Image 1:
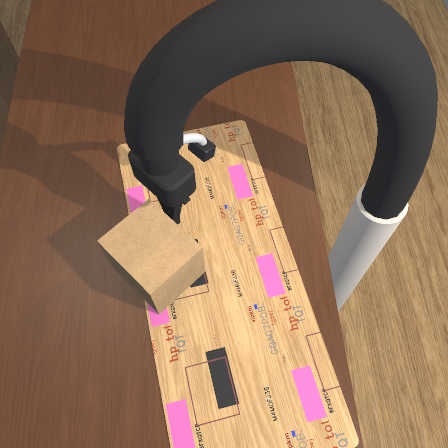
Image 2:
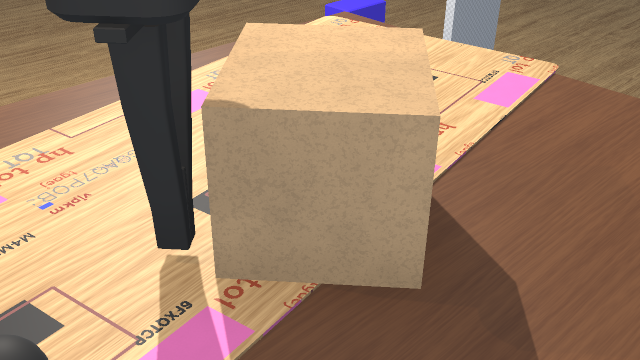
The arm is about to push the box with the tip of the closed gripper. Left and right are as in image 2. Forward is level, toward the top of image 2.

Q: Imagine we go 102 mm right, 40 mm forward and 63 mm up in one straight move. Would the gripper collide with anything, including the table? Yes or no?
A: Yes
